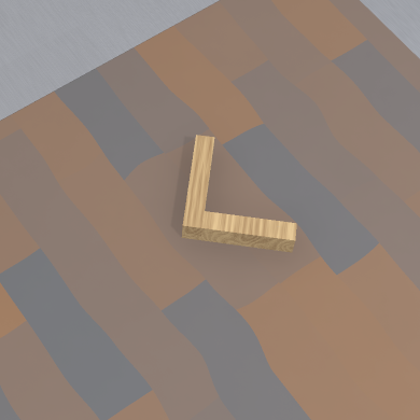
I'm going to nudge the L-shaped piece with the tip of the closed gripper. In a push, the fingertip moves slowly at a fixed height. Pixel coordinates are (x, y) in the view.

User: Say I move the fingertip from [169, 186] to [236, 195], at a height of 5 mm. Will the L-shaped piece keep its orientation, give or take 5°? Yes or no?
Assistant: No

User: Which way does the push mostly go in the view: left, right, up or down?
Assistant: right
